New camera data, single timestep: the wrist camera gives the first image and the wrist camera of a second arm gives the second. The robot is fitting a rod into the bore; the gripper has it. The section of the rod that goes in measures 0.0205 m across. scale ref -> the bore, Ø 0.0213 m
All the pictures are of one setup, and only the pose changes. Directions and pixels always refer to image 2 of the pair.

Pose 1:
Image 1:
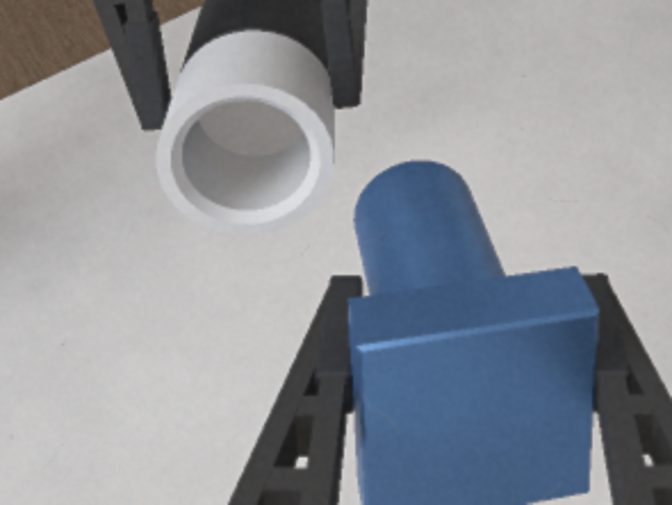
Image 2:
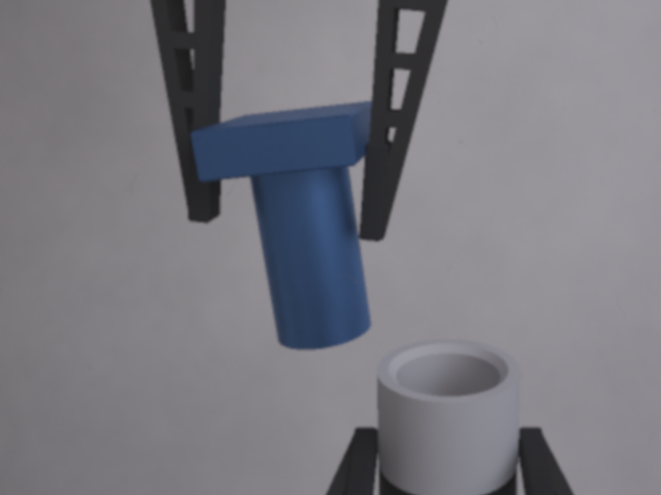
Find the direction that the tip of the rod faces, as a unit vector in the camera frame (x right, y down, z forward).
[0.12, 0.97, 0.21]

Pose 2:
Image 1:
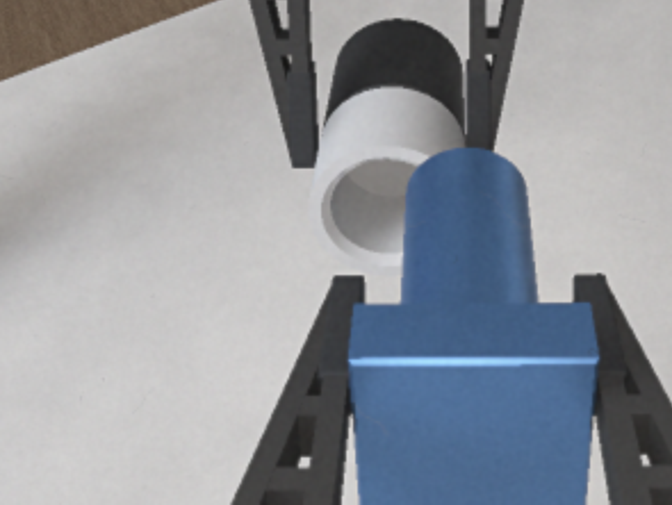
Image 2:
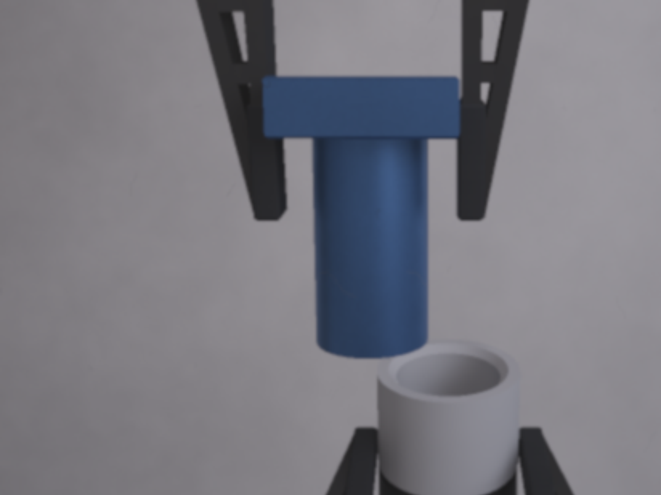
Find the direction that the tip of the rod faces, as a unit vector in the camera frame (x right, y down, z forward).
[0.00, 0.99, 0.14]

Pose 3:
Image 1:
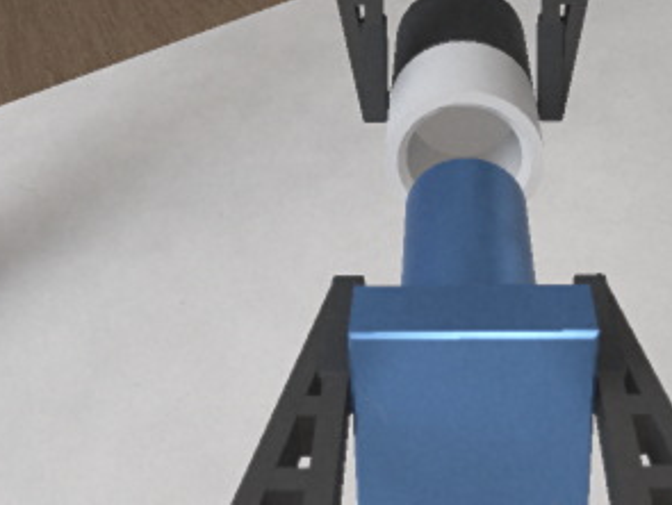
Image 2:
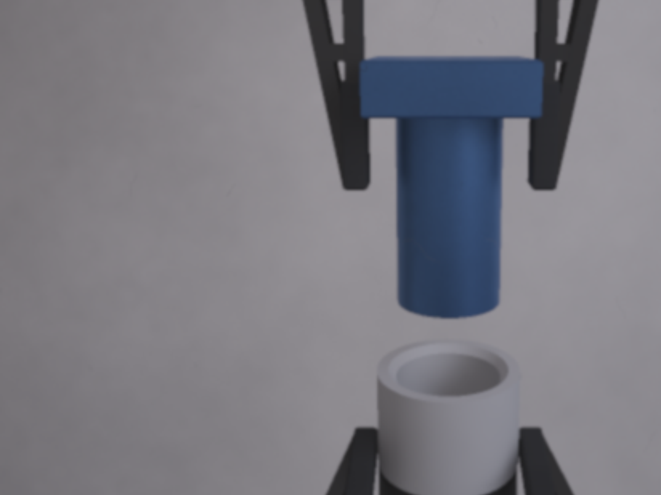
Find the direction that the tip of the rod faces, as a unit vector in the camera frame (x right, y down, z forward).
[0.00, 0.98, 0.21]

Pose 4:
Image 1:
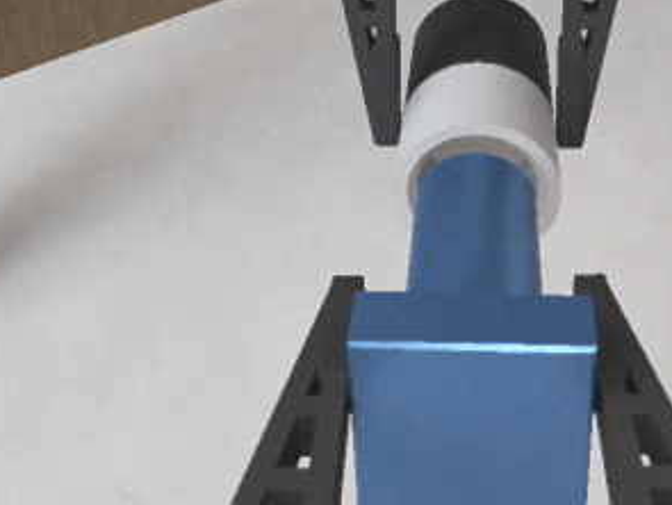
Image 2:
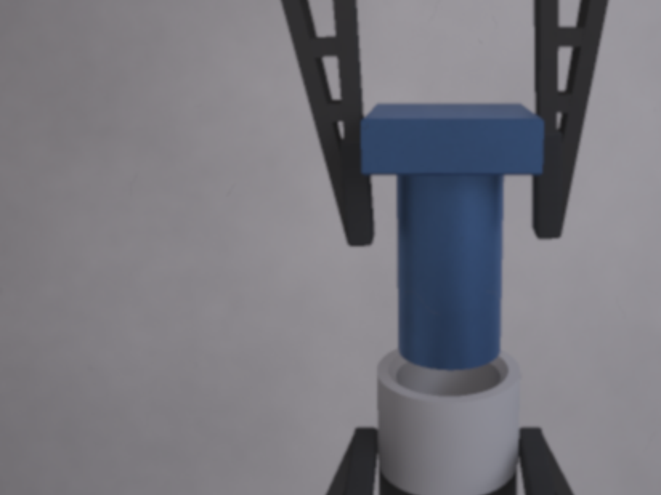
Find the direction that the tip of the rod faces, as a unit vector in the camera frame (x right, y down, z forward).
[0.00, 0.98, 0.21]

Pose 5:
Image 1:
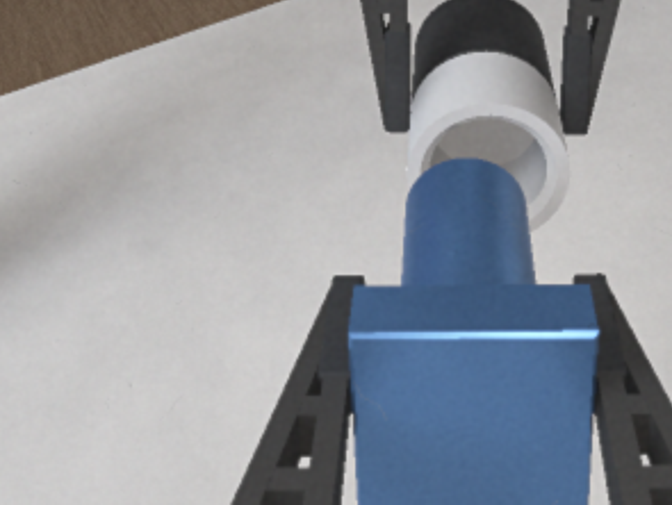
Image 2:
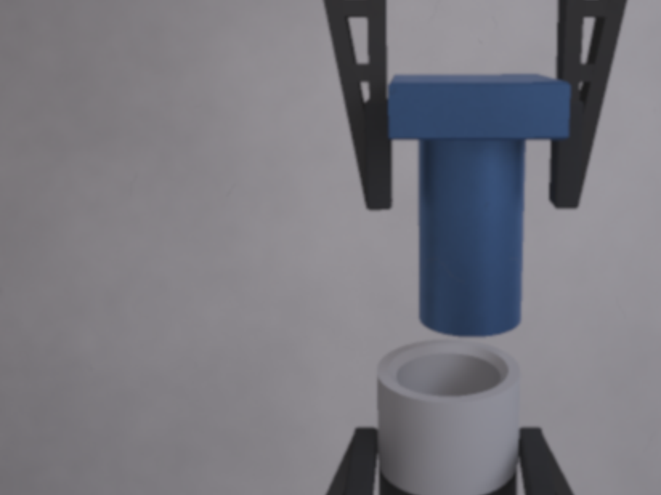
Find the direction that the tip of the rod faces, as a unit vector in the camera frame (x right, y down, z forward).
[0.00, 0.98, 0.21]

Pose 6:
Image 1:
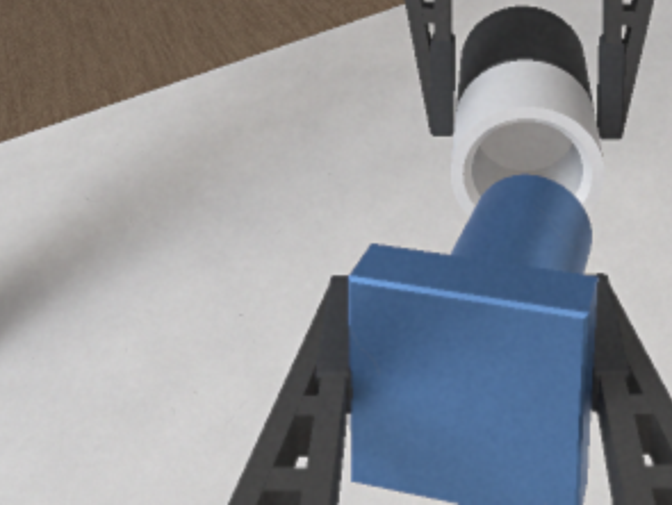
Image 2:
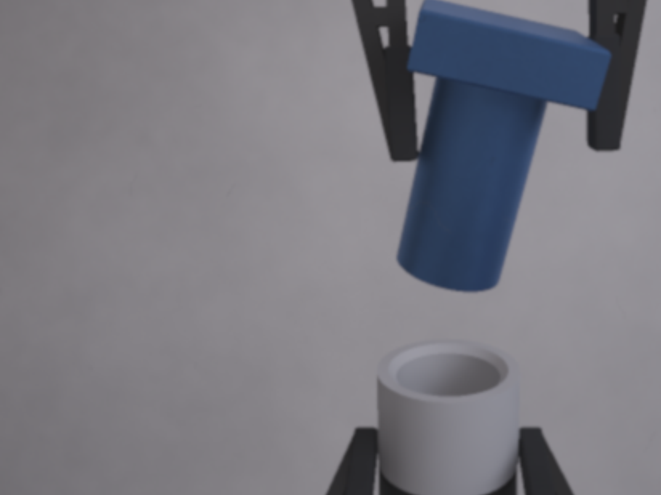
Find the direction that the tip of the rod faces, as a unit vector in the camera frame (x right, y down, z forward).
[-0.21, 0.92, 0.32]
